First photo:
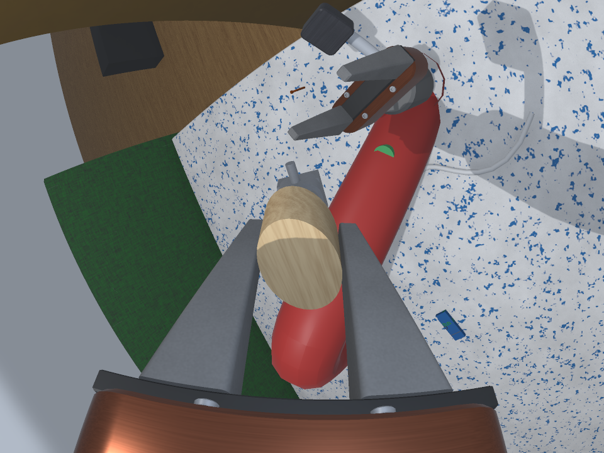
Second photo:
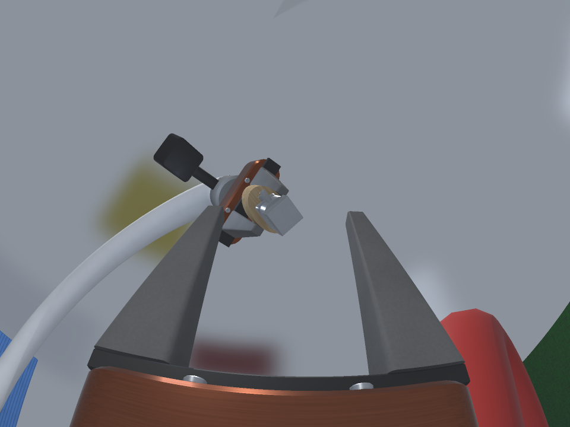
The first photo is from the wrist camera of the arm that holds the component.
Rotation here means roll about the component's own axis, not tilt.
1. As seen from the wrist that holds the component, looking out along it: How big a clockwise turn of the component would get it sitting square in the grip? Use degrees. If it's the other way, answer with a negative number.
18
